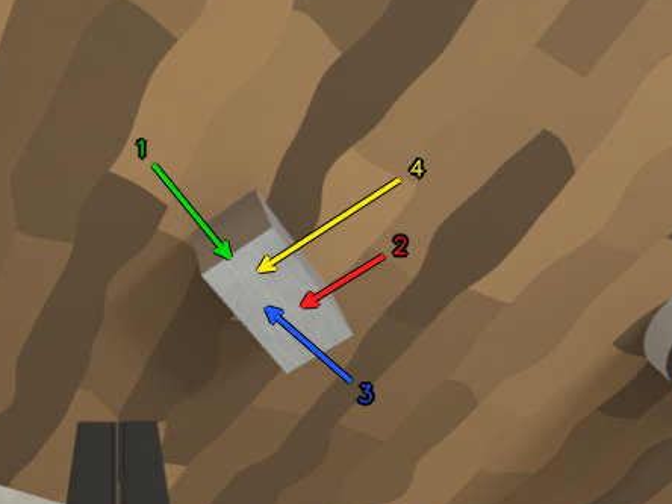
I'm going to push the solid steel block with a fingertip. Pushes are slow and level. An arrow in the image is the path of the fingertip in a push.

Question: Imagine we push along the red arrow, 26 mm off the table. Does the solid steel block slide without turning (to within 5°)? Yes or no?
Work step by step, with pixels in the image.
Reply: The push goes from (382, 256) to (303, 305).
In the image, it goes mostly left.
The center of mass is at (270, 282). Projected to the push's height, it's at (275, 294).
The push's line passes below the center of mass.
Pushing left, below the center of mass, turns it clockwise.
Answer: No
